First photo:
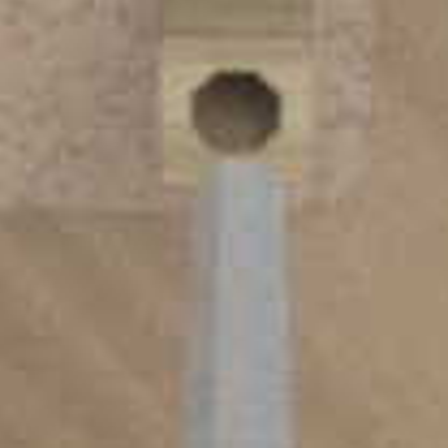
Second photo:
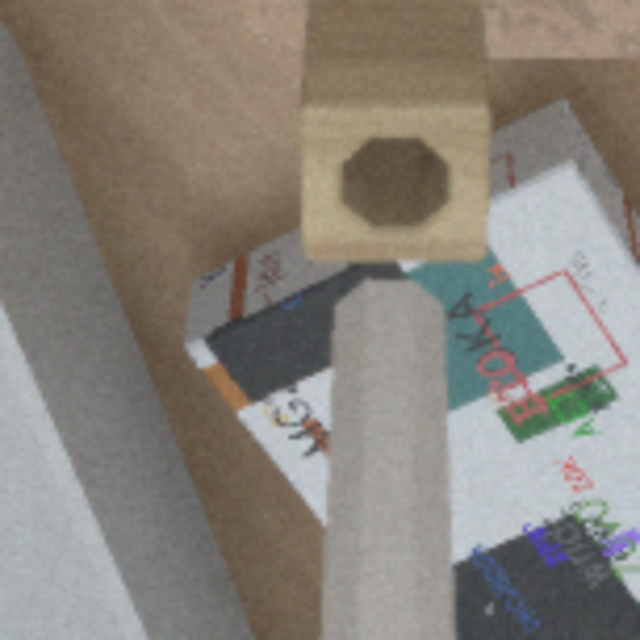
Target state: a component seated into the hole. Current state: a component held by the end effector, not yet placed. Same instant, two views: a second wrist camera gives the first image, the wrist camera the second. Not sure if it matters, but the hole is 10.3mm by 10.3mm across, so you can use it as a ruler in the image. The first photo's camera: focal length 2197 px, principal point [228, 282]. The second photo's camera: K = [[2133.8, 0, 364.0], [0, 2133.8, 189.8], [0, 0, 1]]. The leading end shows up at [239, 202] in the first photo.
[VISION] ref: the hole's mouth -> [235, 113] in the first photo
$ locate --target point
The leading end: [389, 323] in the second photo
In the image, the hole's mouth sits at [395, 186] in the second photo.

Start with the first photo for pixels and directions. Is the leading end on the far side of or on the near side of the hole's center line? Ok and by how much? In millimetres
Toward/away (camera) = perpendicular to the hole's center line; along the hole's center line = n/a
far side, 0.4 mm
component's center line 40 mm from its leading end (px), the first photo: [237, 394]
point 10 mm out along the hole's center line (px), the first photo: [235, 149]
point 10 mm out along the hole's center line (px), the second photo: [395, 245]
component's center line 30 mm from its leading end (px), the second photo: [388, 562]
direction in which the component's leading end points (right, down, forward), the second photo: [0.01, -0.54, 0.84]
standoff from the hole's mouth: 22.8 mm
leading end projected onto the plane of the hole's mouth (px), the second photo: [389, 182]
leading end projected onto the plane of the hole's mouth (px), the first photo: [240, 117]
